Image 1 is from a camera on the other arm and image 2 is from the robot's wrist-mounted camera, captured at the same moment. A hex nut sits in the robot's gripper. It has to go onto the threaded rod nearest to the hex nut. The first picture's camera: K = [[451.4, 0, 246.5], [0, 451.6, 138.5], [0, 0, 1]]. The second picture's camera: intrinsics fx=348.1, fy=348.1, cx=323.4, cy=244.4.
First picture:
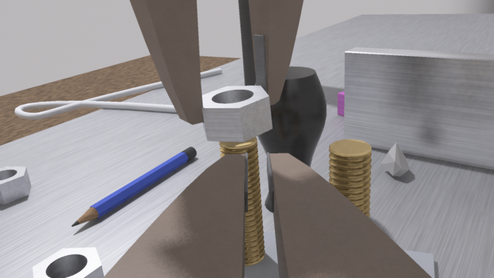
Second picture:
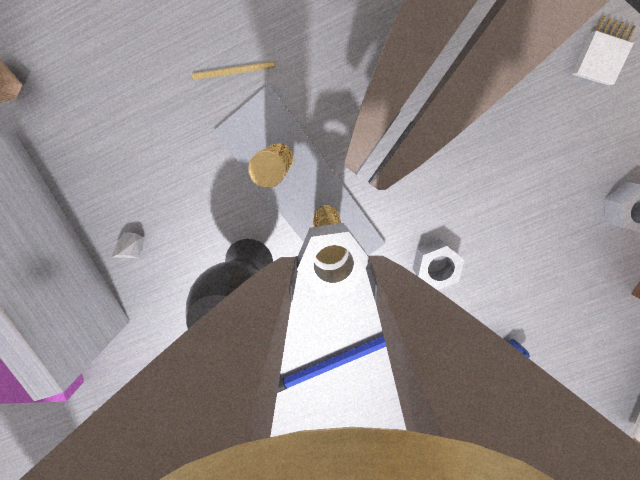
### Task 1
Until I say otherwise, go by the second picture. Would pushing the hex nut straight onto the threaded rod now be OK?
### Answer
Not yet. Swing the hex nut's rear end 4 deg to the left, pivoting on its leading end. Then guide it straight on.
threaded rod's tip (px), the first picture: (238, 139)
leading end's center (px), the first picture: (237, 128)
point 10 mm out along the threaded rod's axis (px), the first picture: (236, 115)
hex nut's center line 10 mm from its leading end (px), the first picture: (233, 105)
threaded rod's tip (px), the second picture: (329, 249)
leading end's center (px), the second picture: (330, 252)
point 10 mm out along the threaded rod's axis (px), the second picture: (330, 257)
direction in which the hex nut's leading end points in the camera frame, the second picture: [-0.09, -0.32, 0.94]
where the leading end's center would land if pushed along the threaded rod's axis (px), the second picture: (329, 249)
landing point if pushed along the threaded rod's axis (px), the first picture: (238, 139)
